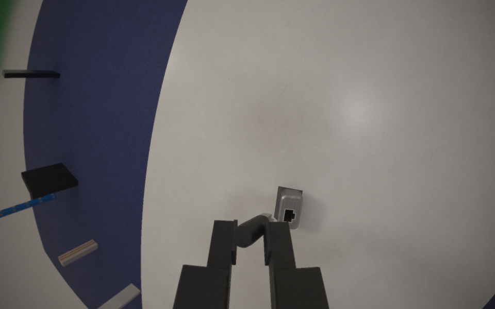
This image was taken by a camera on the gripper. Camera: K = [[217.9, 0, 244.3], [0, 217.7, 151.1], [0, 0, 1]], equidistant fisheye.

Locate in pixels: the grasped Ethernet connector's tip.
(266, 220)

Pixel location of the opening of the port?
(288, 215)

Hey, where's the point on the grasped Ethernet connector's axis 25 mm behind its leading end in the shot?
(257, 227)

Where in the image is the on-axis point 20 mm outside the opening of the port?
(288, 226)

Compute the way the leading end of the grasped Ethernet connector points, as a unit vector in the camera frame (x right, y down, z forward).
[0.35, 0.13, 0.93]

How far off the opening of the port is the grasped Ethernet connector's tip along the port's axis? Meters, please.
0.0278 m

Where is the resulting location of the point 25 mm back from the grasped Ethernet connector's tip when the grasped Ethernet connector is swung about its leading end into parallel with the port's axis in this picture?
(264, 238)

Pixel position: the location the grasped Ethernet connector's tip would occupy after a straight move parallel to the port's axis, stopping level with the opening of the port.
(268, 205)

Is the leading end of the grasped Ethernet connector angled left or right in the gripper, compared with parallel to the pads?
Right

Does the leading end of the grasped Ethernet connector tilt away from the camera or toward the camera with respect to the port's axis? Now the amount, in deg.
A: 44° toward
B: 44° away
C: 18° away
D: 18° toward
C

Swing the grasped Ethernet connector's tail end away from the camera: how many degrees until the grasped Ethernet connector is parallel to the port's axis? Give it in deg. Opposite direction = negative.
18

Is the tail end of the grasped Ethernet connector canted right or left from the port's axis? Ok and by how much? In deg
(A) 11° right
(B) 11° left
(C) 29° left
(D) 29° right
B

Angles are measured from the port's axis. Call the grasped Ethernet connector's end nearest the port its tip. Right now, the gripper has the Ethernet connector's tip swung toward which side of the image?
Right

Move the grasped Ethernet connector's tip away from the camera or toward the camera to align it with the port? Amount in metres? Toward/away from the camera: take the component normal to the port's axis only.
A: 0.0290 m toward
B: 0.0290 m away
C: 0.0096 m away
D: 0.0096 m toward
C
